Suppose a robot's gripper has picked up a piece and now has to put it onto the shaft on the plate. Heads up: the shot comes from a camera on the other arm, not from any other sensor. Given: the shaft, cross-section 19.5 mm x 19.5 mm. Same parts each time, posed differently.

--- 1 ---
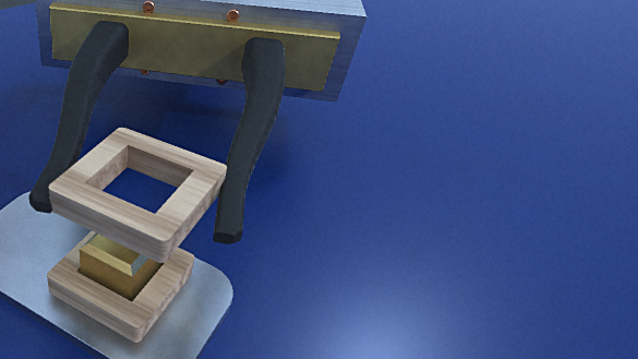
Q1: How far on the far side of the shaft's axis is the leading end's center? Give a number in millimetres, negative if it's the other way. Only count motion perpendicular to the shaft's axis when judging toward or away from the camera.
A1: -2.9

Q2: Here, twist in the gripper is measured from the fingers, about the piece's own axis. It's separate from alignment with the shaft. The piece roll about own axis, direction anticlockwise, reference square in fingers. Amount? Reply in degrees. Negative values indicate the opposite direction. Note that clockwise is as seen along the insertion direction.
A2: -20

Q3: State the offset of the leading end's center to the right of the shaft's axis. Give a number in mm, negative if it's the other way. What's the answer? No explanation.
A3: 4.0
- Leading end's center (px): (139, 199)

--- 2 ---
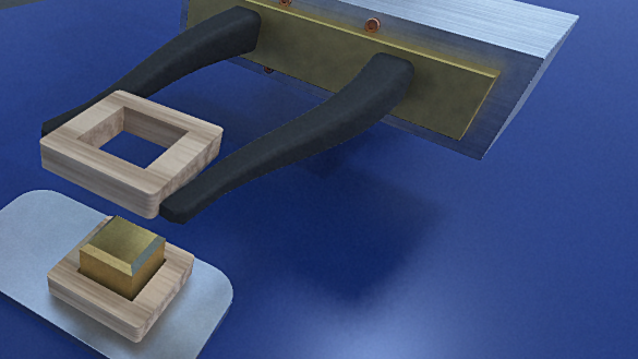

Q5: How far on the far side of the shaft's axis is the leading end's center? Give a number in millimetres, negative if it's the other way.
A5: 2.6

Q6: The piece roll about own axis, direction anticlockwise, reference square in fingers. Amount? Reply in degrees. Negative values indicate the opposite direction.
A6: 9

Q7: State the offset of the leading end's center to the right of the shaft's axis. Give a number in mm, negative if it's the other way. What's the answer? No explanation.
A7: 1.5
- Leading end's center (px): (132, 160)

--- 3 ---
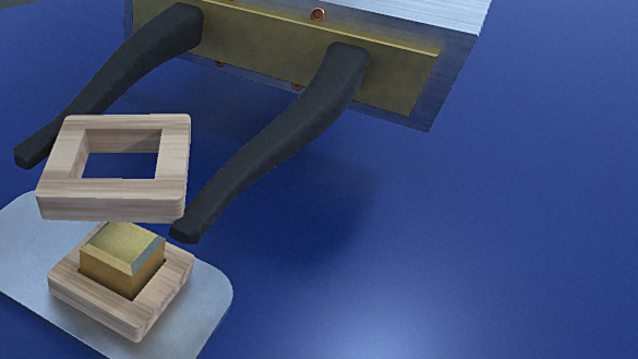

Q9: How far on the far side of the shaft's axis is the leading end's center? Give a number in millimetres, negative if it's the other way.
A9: -2.6

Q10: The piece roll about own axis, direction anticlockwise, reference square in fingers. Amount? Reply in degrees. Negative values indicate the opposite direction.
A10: 26

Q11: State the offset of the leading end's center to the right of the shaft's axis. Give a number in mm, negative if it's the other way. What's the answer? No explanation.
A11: -1.4
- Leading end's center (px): (120, 176)

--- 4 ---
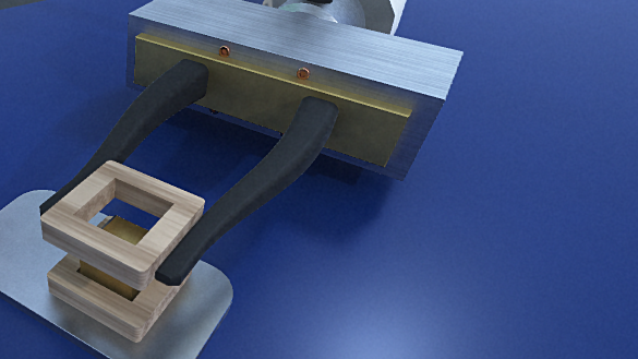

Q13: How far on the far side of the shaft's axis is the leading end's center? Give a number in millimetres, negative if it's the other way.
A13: 0.0

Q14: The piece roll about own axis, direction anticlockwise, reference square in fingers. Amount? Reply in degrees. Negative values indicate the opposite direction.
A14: 0

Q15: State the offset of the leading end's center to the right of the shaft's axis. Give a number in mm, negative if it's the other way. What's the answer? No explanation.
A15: 0.0
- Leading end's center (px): (123, 229)
